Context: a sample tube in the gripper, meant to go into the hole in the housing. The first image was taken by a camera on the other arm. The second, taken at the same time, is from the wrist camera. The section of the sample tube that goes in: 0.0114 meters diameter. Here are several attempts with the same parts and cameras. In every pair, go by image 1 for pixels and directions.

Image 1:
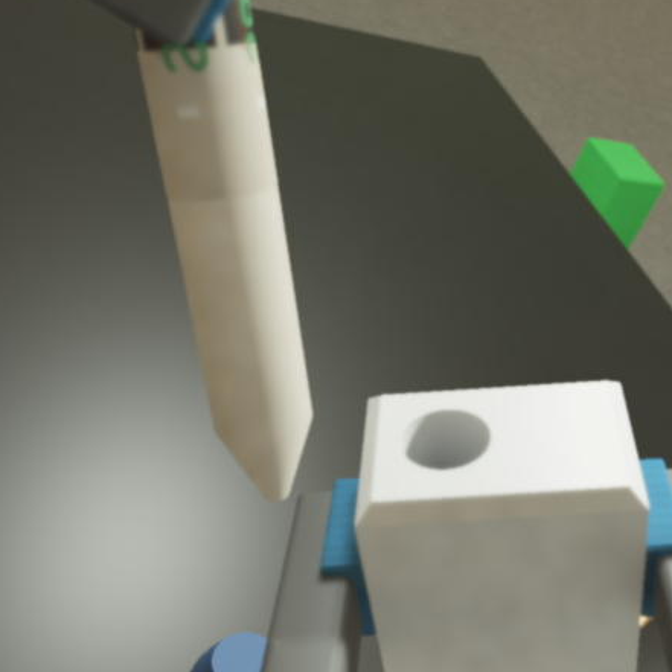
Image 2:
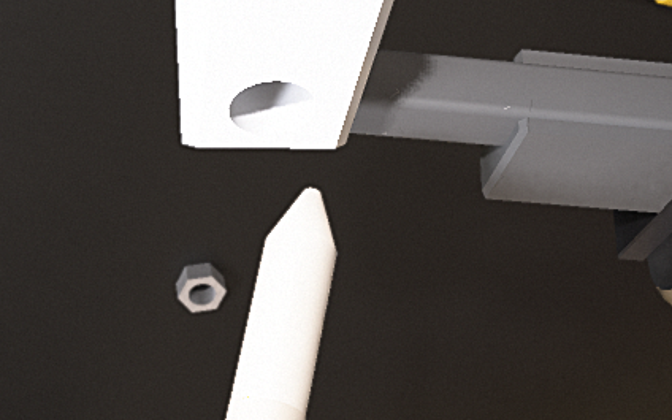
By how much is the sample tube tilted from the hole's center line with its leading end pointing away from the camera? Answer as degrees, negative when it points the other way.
-14.6
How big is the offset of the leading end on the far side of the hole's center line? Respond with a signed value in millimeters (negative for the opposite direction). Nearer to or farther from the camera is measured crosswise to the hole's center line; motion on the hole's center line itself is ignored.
-5
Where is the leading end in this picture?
(276,495)
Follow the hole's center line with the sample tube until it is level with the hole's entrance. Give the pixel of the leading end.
(277,498)
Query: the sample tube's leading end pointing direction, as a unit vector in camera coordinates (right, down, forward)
[0.06, 0.92, 0.40]

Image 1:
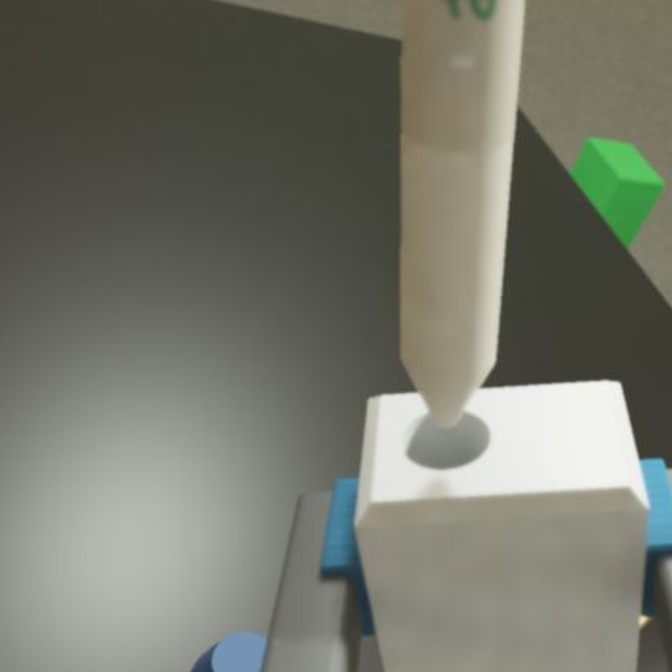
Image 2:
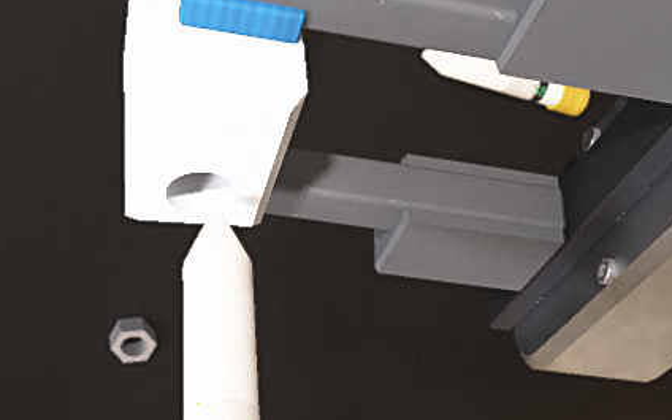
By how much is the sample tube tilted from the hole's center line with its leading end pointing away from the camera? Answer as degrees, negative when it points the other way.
-1.7
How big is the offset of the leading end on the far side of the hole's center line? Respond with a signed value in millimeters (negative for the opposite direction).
-3
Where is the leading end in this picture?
(445,421)
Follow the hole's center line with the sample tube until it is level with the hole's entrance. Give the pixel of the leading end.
(448,451)
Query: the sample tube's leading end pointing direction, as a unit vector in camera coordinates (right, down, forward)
[-0.07, 0.81, 0.58]

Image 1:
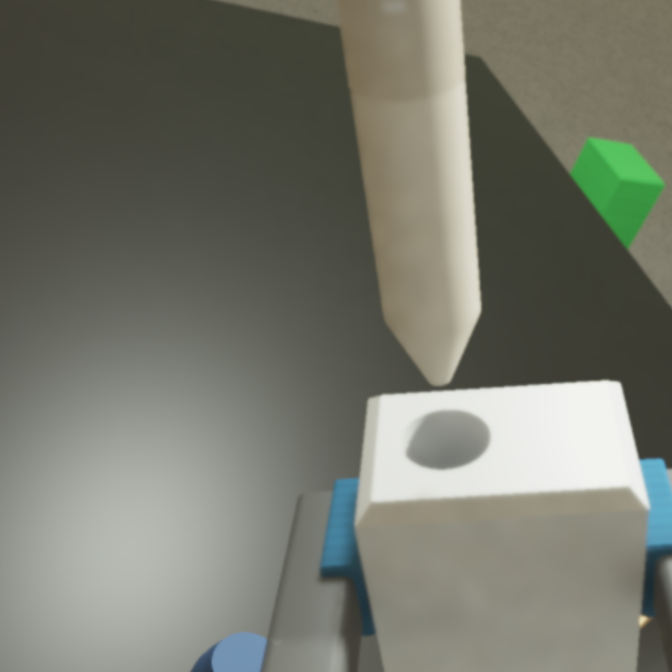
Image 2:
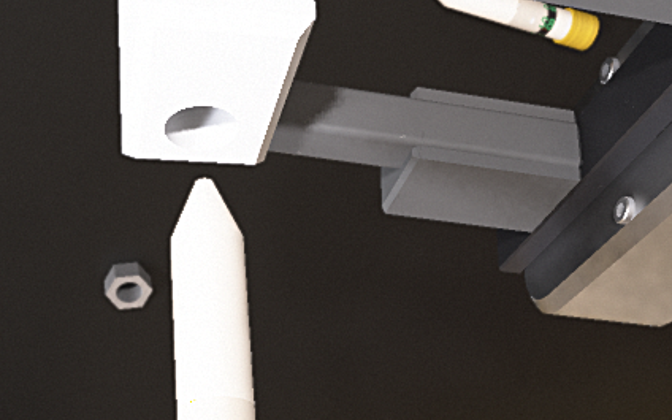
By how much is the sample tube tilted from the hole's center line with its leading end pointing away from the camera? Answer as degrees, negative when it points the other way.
0.0
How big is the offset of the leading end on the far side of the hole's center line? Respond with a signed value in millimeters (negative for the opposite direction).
0
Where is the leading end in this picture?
(439,378)
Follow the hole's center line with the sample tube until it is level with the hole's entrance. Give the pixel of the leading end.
(445,438)
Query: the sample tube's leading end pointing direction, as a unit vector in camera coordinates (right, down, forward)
[0.04, 0.79, 0.62]

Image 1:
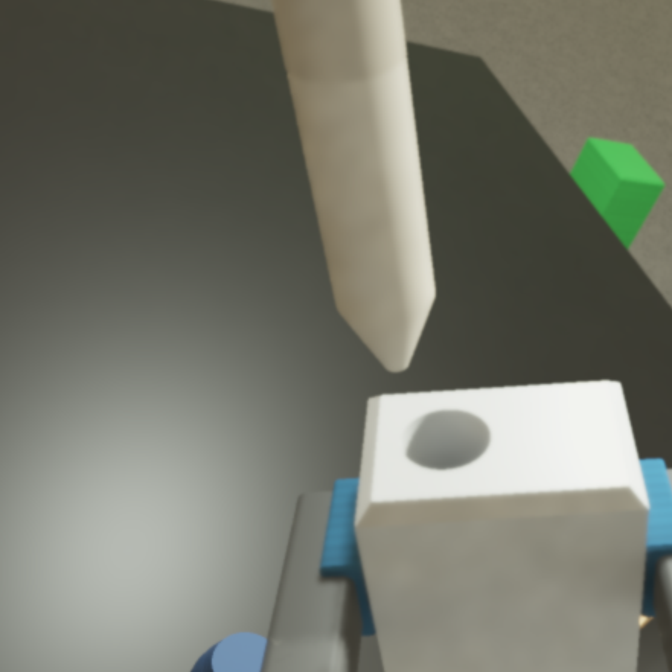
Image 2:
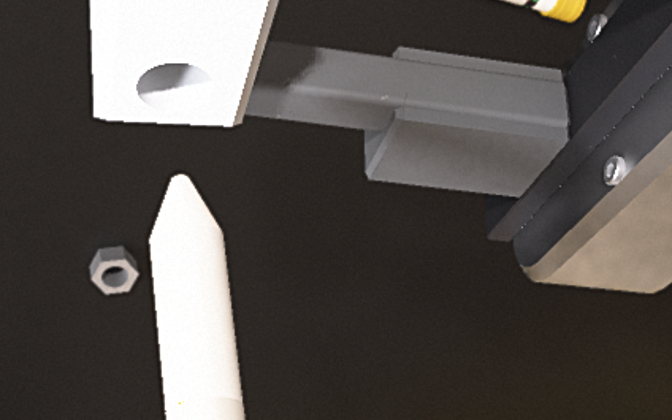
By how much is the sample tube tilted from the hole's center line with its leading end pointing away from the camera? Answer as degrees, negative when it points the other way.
2.2
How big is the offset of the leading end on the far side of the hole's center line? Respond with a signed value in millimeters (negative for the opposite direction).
0
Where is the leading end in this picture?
(396,364)
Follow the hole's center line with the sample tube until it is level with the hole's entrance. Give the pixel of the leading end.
(408,444)
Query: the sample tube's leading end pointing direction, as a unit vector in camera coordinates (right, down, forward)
[0.05, 0.76, 0.65]

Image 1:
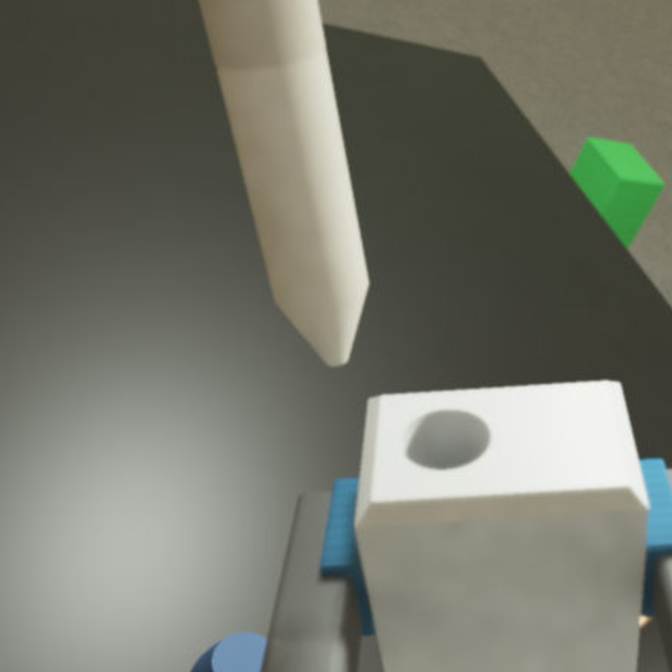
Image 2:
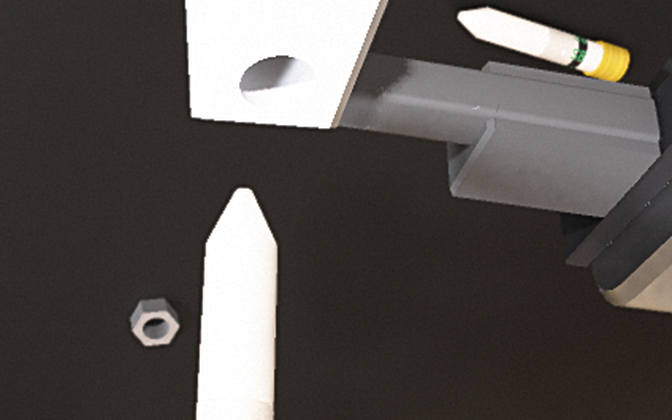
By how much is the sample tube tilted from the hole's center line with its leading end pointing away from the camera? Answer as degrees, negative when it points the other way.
-5.2
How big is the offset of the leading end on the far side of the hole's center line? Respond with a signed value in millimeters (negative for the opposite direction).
6
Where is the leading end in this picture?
(336,360)
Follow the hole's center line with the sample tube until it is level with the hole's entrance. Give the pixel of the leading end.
(349,426)
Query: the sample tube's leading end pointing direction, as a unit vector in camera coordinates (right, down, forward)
[0.08, 0.83, 0.55]
